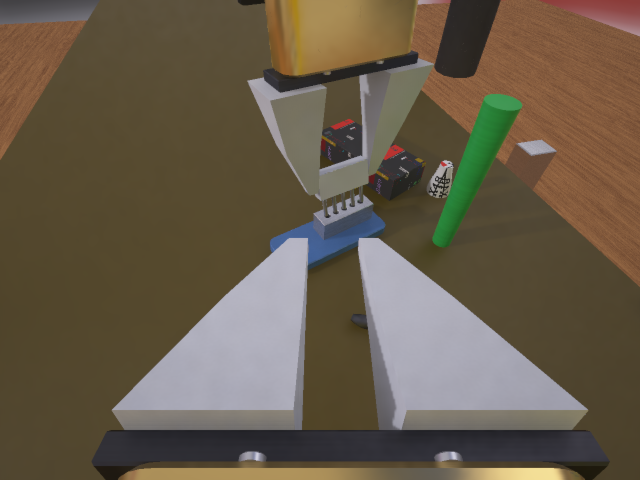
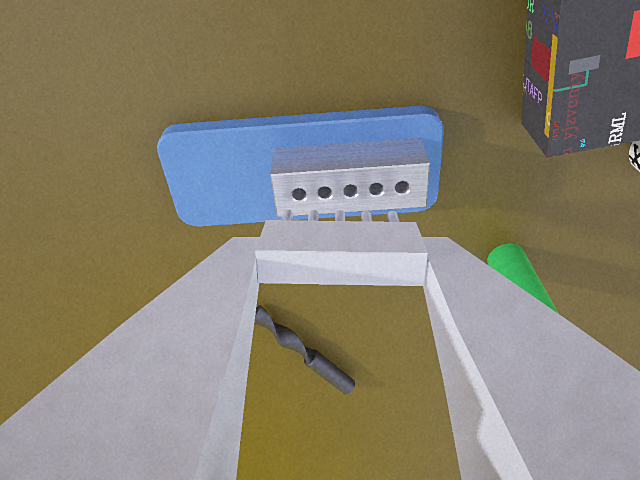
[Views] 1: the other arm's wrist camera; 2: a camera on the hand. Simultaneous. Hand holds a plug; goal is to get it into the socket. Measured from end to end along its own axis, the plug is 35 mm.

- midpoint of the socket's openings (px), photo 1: (344, 208)
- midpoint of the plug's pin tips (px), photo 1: (344, 208)
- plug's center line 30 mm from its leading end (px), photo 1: (340, 172)
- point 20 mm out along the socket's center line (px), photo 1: (346, 188)
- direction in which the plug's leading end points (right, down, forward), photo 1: [0.13, 0.80, 0.59]
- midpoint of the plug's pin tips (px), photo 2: (340, 214)
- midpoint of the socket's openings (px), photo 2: (350, 191)
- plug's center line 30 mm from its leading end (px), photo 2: (340, 258)
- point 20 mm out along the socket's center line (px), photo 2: (354, 231)
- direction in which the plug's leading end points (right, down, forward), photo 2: [0.03, -0.42, 0.91]
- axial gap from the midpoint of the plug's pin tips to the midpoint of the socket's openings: 5.6 mm
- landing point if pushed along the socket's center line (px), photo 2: (339, 204)
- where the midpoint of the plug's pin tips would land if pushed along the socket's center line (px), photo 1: (343, 213)
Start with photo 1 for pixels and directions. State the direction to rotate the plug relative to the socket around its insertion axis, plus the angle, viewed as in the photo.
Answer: counterclockwise, 4°
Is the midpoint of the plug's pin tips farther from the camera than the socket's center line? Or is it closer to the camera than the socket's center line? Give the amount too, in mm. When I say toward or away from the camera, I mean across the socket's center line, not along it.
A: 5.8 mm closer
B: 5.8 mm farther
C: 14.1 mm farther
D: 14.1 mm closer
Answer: A
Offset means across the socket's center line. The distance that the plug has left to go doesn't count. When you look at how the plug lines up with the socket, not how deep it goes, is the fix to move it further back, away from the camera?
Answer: Yes
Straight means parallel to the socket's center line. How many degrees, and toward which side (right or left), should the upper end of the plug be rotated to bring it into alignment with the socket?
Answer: 10° to the right
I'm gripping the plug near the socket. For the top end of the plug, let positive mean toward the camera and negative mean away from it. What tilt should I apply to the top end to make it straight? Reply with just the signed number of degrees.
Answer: 11
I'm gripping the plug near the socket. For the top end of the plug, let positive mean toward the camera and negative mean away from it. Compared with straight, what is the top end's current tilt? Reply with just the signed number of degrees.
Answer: -11
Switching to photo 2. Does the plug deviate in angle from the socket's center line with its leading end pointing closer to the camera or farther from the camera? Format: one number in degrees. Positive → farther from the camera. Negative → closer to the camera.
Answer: 15
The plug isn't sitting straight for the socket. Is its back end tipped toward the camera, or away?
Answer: Toward
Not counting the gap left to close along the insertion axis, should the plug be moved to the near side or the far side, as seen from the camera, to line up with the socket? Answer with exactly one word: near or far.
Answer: near
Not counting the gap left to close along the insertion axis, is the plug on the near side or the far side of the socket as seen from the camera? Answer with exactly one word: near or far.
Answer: far
